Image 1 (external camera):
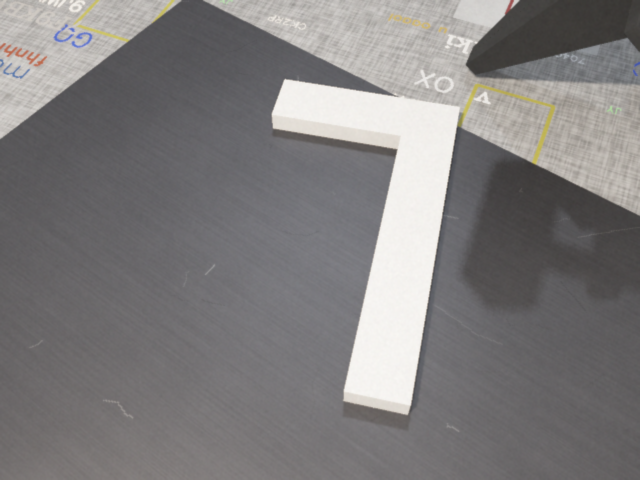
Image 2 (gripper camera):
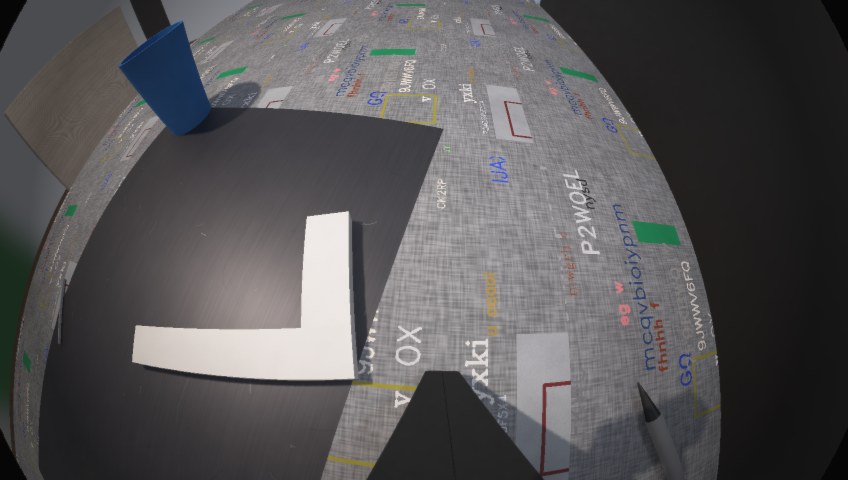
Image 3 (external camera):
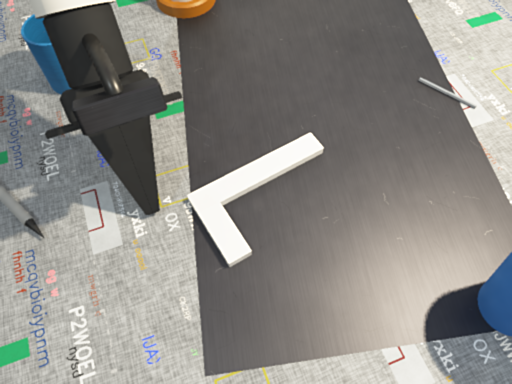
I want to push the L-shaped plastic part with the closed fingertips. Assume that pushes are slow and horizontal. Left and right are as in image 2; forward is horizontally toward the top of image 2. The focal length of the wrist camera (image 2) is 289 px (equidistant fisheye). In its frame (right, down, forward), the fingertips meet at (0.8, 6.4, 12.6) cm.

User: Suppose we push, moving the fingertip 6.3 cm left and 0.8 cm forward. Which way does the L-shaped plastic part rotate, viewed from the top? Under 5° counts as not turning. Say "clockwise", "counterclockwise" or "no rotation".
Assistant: no rotation

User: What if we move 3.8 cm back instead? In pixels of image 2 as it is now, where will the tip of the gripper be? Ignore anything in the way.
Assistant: (442, 451)
